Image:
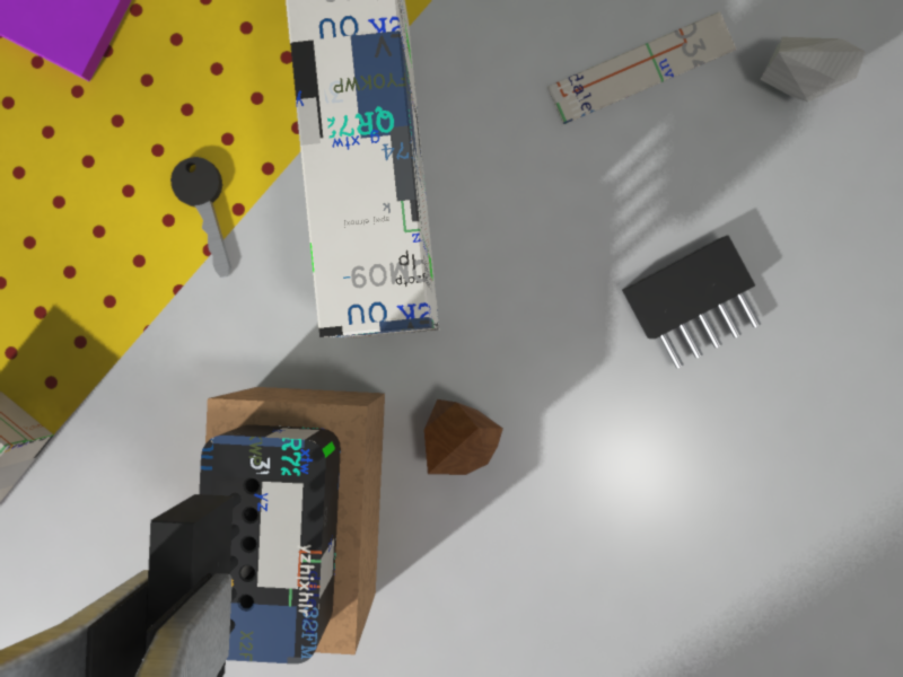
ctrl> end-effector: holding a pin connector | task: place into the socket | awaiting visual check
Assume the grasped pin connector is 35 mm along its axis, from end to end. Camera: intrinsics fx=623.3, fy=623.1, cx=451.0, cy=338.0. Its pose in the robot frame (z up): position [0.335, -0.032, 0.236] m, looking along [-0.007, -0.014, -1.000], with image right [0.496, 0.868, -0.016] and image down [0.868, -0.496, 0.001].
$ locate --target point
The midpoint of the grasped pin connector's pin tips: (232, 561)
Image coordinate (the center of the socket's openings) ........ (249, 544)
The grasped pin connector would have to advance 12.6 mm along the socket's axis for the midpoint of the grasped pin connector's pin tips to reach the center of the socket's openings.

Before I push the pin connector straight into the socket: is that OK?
Yes. It's lined up and straight, so guide it straight in.
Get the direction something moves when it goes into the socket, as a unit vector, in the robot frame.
[0.00, 0.00, -1.00]
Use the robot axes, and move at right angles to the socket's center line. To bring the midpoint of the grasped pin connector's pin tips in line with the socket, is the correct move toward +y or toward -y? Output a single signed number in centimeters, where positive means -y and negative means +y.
-0.02
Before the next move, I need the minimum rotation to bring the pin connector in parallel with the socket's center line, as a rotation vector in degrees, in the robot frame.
[0, 0, 0]
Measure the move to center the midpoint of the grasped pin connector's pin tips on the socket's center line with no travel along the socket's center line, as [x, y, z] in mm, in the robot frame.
[-0.3, 0.2, 0.0]
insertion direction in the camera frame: [0.02, 0.00, 1.00]
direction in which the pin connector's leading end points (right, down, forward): [0.01, 0.00, 1.00]
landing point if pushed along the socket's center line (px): (249, 545)
